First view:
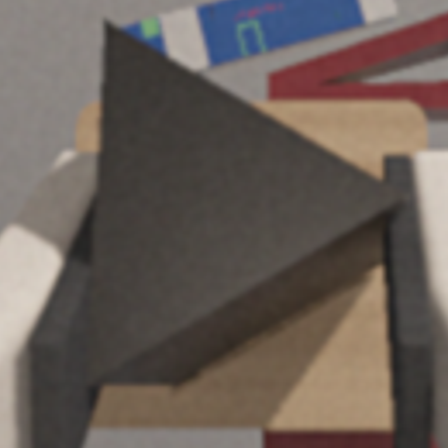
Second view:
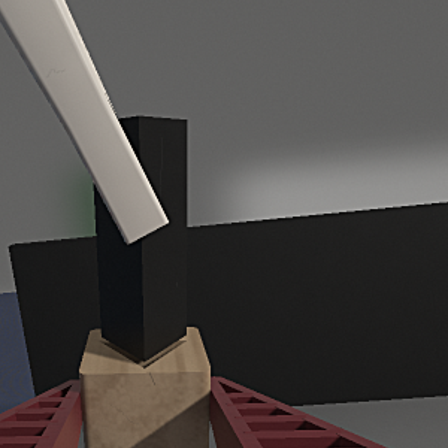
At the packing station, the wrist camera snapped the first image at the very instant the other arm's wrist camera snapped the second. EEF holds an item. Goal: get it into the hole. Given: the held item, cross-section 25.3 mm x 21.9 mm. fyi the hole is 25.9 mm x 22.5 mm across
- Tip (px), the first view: [248, 259]
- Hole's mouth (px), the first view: [248, 260]
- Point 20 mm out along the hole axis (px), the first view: [236, 243]
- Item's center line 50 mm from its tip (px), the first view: [209, 208]
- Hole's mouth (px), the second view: [144, 348]
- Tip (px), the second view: [144, 344]
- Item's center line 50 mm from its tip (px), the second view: [139, 157]
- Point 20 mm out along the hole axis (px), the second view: [142, 278]
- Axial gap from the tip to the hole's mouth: 1.2 mm
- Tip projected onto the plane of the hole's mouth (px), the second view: [144, 348]
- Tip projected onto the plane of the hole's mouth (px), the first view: [248, 260]
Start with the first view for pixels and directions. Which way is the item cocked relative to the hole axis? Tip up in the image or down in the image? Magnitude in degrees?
0°
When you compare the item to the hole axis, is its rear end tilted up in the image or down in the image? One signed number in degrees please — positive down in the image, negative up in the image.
0
